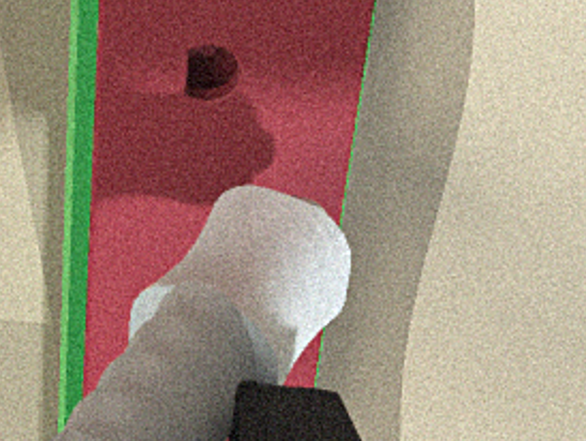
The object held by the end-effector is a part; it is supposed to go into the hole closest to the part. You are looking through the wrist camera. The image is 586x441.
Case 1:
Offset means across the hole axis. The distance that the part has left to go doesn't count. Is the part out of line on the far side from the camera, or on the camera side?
On the far side from the camera, 11 mm.
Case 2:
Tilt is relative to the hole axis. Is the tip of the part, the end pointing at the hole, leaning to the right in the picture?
Yes
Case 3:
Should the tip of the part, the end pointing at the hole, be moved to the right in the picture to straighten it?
No
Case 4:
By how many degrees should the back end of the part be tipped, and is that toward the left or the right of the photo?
28°, toward the right.
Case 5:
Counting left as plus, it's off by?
-7 mm
